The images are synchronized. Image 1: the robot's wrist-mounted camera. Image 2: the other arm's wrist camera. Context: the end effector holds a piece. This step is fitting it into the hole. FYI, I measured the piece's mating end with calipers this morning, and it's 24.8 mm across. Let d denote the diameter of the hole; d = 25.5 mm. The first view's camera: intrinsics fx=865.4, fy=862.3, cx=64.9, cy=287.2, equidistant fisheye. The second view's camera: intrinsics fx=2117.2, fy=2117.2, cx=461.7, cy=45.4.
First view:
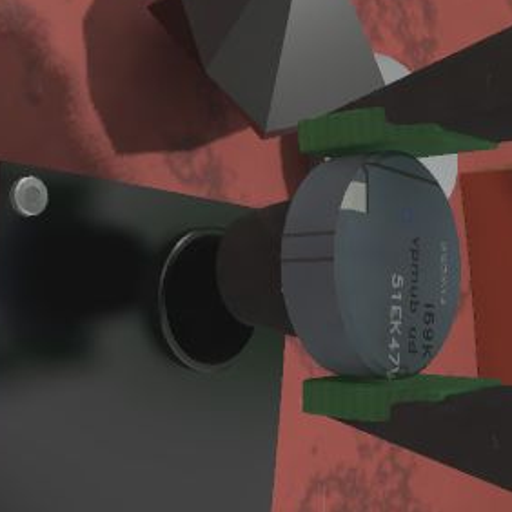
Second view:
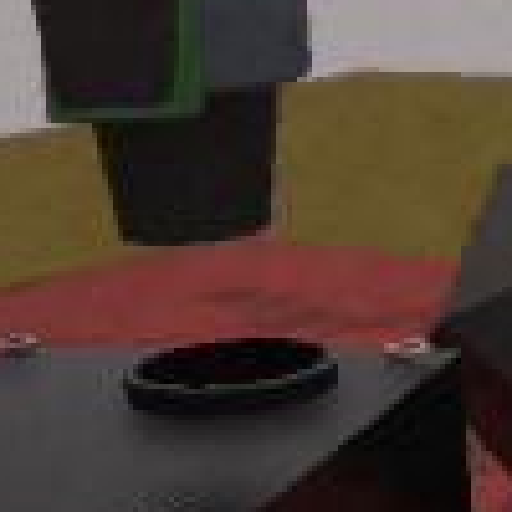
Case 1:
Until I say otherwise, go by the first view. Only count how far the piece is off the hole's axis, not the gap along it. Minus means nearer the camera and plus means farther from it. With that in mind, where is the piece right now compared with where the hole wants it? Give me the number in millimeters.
-5.8 mm
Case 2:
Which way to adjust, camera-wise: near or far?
Far.
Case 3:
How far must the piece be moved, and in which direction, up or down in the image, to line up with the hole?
5.6 mm down
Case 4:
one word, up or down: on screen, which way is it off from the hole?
up
